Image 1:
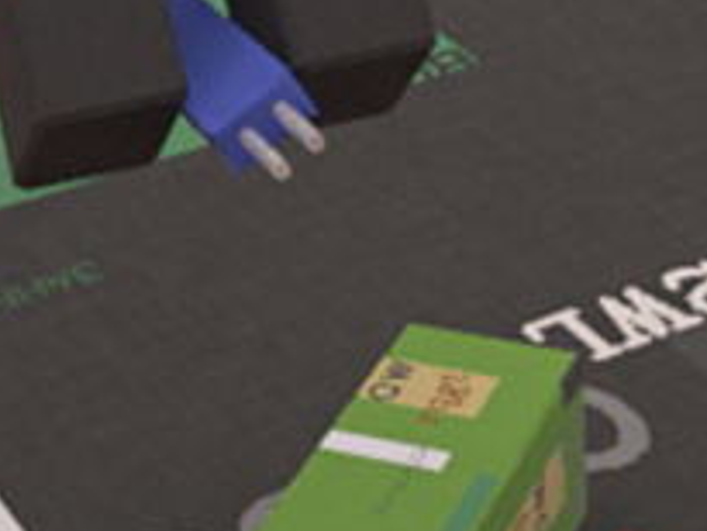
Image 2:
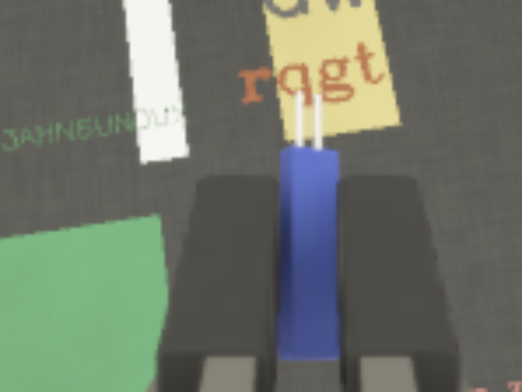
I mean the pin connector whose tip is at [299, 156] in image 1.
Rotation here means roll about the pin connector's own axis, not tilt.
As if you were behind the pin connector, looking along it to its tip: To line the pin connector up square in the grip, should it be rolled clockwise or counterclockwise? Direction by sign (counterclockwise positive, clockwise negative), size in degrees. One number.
28

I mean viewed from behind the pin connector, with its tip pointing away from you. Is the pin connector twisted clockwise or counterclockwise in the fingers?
Clockwise

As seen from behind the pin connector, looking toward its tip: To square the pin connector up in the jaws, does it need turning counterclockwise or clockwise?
Counterclockwise

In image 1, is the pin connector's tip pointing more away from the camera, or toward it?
Toward
